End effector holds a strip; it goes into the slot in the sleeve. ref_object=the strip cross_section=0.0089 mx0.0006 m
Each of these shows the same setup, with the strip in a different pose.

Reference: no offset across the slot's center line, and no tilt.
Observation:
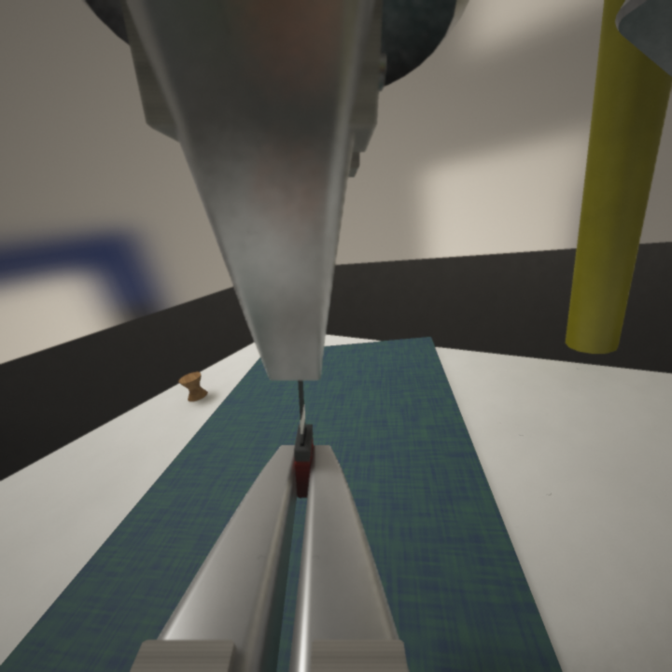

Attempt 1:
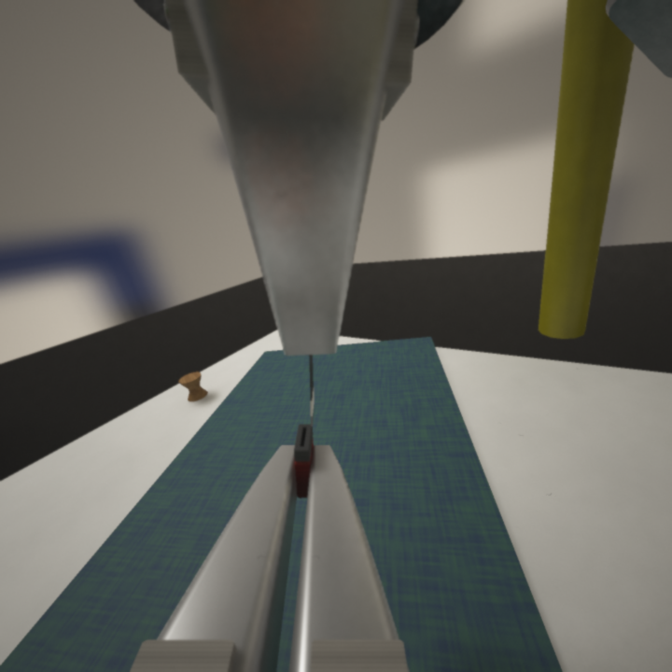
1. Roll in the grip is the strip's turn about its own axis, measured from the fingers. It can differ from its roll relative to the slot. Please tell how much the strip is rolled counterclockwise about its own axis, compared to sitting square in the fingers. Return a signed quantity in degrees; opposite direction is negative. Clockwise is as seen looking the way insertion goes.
-4
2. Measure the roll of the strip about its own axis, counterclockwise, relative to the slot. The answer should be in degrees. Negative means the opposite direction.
1
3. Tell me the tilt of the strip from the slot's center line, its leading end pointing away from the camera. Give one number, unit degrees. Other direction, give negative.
-3
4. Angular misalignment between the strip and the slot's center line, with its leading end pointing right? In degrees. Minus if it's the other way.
-1
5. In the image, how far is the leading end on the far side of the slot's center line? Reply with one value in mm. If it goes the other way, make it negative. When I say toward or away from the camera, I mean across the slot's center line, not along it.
0.0

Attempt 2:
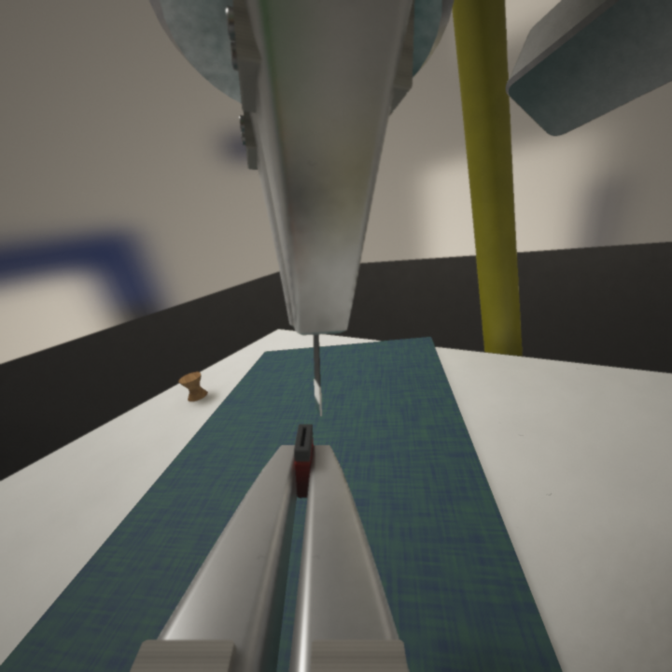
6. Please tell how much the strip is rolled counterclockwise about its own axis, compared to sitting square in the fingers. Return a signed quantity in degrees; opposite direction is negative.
0
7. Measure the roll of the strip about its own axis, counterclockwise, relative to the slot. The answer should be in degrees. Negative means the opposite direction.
15
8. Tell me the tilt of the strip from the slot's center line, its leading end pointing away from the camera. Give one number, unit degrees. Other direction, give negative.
-12
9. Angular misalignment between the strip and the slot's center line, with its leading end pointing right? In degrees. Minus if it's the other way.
0

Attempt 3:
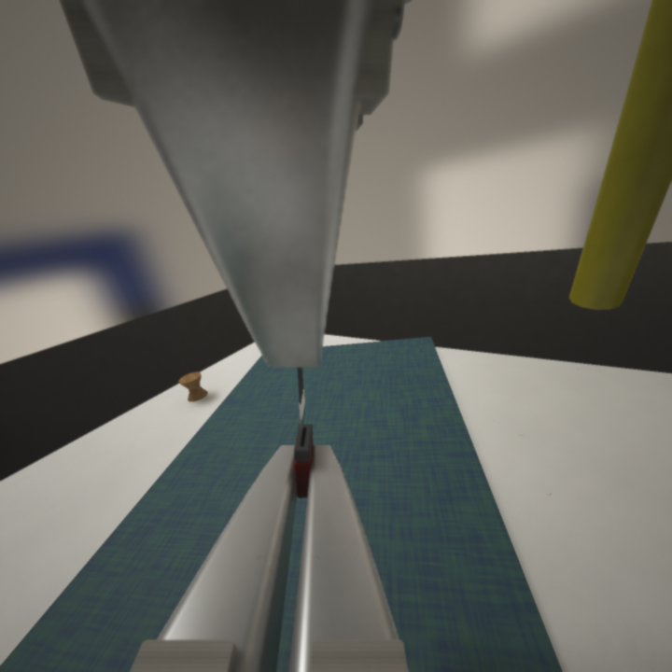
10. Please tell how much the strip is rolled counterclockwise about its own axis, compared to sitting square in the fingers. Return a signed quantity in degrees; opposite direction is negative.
0
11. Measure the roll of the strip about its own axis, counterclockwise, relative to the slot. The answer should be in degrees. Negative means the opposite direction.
0
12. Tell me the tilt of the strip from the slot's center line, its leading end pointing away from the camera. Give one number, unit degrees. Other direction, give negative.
0
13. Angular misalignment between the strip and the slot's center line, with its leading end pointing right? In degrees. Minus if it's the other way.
0
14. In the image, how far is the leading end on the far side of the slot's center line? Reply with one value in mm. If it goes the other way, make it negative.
0.0

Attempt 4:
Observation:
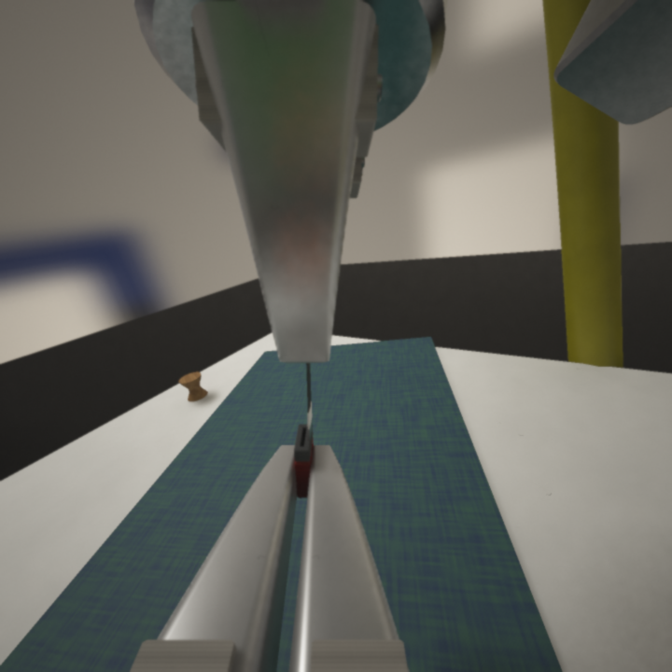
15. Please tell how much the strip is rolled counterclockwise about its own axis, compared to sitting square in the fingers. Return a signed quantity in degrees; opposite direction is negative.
0
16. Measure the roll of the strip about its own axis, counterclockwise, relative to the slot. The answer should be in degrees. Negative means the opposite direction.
0
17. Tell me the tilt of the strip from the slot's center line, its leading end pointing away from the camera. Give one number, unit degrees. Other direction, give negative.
-12
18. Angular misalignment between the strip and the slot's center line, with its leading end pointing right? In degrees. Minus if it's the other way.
-1
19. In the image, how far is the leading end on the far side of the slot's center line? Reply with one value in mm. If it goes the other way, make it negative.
-1.9

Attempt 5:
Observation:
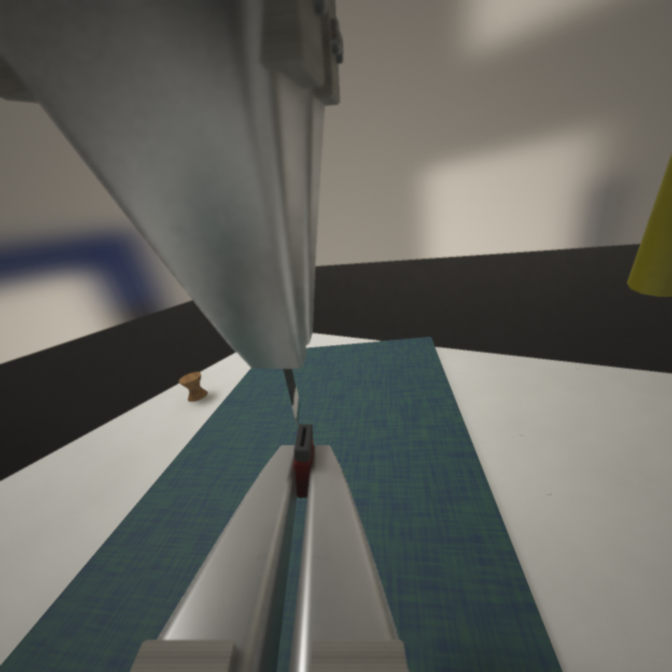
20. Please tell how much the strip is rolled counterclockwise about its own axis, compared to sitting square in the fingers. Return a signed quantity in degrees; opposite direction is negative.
7
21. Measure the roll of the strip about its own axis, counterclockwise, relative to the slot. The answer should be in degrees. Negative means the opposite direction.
1
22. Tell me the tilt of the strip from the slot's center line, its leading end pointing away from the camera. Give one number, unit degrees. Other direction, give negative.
13
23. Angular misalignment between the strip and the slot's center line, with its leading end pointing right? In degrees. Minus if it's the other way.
6
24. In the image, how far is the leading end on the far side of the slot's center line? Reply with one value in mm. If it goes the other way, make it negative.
1.2

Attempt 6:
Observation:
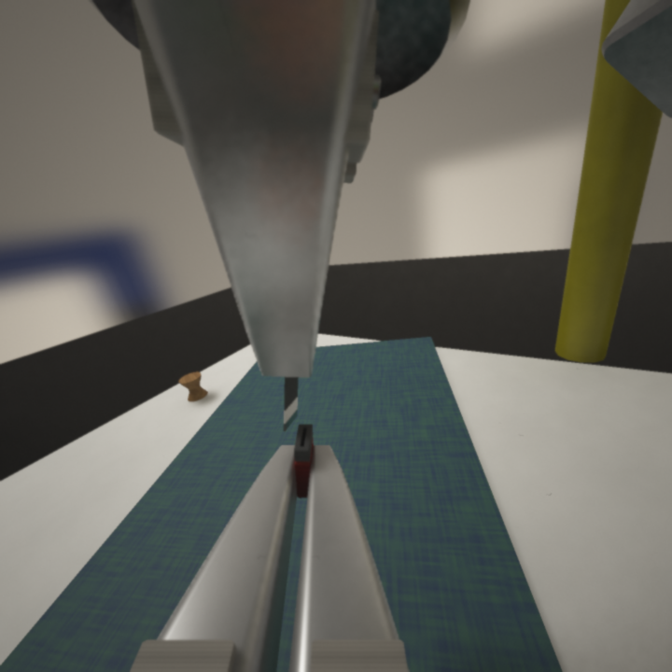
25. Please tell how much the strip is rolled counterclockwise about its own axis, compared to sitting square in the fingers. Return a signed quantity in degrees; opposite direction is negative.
-22
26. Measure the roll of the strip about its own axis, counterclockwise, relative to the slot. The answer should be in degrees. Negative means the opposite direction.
-22
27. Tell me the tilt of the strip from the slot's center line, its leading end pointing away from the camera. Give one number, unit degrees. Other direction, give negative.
6
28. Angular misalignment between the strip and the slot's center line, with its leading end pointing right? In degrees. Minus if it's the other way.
-5
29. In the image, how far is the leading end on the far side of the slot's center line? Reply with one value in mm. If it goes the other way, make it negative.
7.2
